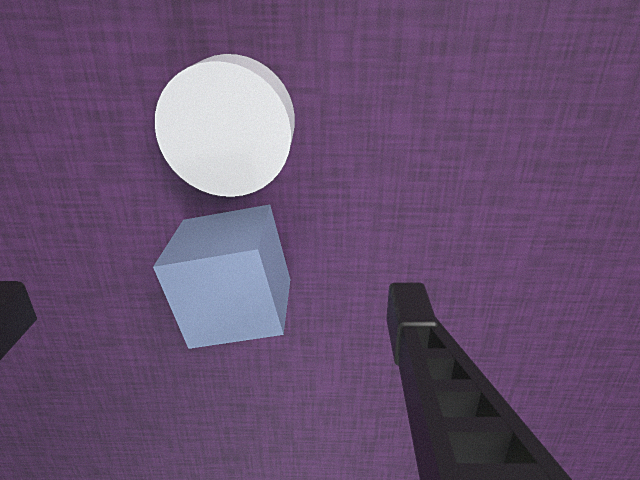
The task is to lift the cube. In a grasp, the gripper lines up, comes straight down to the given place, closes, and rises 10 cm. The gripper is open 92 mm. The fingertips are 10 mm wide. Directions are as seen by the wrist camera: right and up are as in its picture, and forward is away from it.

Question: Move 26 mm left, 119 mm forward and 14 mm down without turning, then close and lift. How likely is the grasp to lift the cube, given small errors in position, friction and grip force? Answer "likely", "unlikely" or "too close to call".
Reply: likely
